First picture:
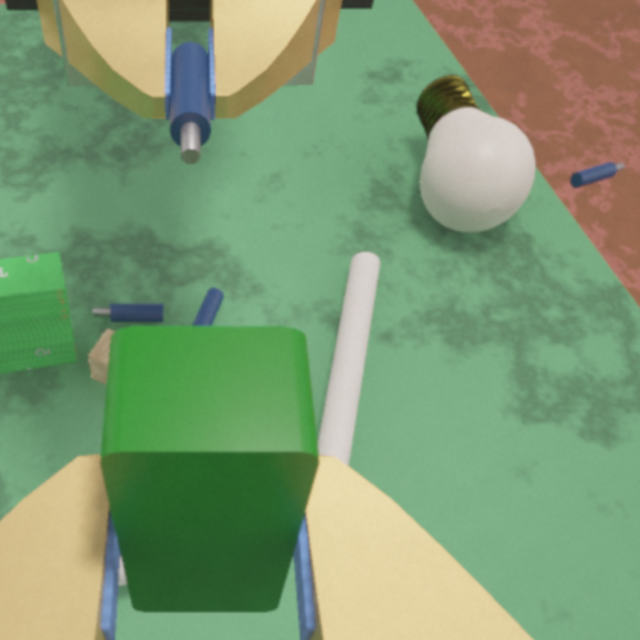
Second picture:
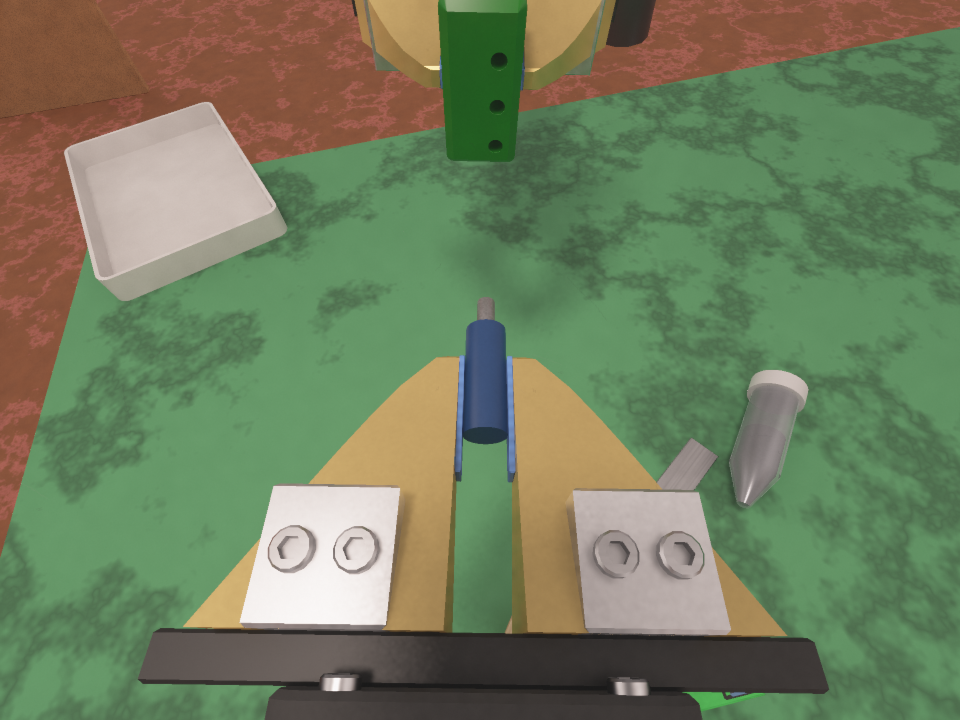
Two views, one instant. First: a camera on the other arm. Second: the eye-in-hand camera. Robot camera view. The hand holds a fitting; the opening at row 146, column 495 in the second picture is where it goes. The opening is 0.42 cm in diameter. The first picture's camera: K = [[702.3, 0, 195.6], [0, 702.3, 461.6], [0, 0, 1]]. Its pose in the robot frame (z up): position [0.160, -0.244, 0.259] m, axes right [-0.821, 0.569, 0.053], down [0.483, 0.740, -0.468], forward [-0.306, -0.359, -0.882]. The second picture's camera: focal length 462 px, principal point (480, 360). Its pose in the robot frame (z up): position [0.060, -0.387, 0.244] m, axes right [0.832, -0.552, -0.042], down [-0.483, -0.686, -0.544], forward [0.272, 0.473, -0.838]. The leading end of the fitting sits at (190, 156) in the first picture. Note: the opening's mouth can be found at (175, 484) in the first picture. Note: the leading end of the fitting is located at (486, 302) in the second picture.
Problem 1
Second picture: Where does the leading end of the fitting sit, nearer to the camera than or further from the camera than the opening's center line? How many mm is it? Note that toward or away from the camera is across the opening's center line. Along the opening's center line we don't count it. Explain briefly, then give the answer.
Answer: The second picture: tip at (486, 302), opening at (495, 146)
The first picture: tip at (190, 156), opening at (175, 484)
Let g be the gap along the axis, d the offset away from the second picture's camera, and s the offset to the right in the second picture
s ≈ -1.8 mm
In the second picture it looks 29.5 mm out along the axis: 0.58 g + 0.81 d + 0.01 s = 29.5
In the first picture it looks 61.0 mm out along the axis: 0.87 g - 0.5 d - 0.01 s = 61.0
Solving: g = 64.5 mm, d = -9.7 mm
Answer: nearer, 9.7 mm
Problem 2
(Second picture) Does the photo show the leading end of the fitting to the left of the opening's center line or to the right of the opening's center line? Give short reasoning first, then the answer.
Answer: Tip at (486, 302), opening at (495, 146)
Gap along the axis ≈ 64.5 mm
Pushed straight in, it lands at (489, 114)
Its miss has a component of 6.3 px to the left
Scale that way ≈ 3.49 px/mm
Offset = 6.3 / 3.49 = 1.8 mm
Answer: left
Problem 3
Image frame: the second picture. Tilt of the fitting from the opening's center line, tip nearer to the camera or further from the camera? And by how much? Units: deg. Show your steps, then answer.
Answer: Tip at (486, 302)
20 mm back along its center line: (485, 386)
If it were straight, that would be at (484, 388)
The difference has a component of 1.9 px nearer to the camera
At about 2.35 px/mm, that's 1.9 / 2.35 = 0.8 mm
Its tail end leans asin(0.8 / 20) = 2° that way, so its tip points further from the camera
Answer: further, 2°
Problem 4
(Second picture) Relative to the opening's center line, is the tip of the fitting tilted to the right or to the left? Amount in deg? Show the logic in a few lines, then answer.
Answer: Tip at (486, 302)
20 mm back along its center line: (485, 386)
If it were straight, that would be at (484, 388)
The difference has a component of 0.9 px to the right
At about 5.36 px/mm, that's 0.9 / 5.36 = 0.2 mm
Its tail end leans asin(0.2 / 20) = 1° that way, so its tip points to the left
Answer: left, 1°
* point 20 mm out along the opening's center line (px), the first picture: (177, 378)
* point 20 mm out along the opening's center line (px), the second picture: (495, 193)
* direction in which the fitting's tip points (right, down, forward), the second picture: [0.01, -0.85, 0.53]
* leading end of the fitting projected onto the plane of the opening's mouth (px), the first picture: (188, 448)
